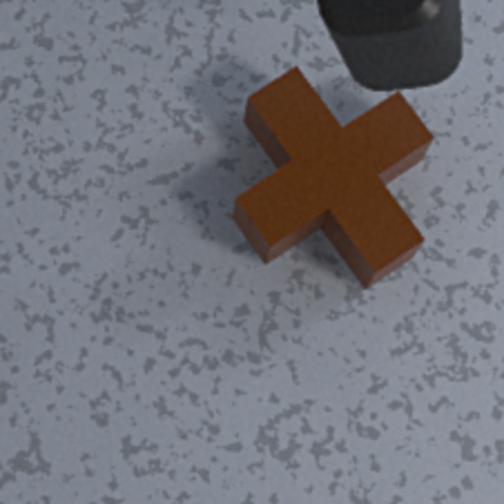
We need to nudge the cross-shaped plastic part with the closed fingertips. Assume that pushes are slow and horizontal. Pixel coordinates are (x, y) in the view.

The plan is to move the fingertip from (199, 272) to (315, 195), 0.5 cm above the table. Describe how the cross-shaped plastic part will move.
It slides along with almost no turn.

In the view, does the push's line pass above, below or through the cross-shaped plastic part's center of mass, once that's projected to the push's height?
Through it

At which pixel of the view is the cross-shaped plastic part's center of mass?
(331, 178)

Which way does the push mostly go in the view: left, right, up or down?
right
